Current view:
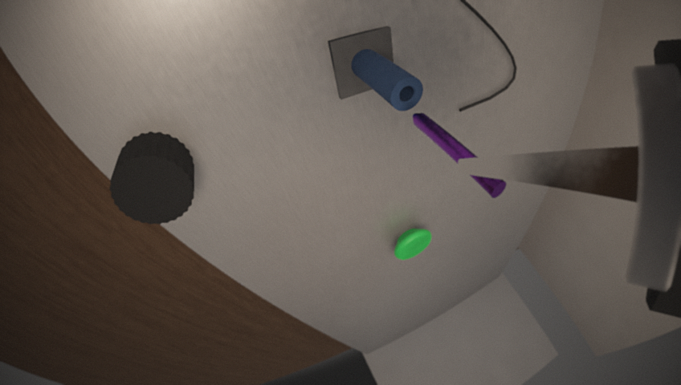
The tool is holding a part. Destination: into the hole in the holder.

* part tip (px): (414, 115)
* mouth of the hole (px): (407, 94)
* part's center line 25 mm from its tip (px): (445, 141)
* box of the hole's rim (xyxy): [400, 86, 414, 102]
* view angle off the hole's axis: 43°
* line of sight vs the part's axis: 44°
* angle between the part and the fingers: 34°
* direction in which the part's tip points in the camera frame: [-0.36, -0.63, 0.69]
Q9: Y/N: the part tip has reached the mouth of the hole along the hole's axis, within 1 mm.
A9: no
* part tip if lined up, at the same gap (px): (420, 104)
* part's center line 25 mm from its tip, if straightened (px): (445, 143)
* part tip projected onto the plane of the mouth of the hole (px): (402, 105)
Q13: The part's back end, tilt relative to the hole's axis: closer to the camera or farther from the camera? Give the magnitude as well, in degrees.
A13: 3° closer
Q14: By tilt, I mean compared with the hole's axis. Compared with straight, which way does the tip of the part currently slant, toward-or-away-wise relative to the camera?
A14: Away from the camera
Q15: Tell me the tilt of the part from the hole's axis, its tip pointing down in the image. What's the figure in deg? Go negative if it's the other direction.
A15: 2
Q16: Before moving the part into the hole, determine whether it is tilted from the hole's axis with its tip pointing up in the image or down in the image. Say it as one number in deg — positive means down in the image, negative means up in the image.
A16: 2
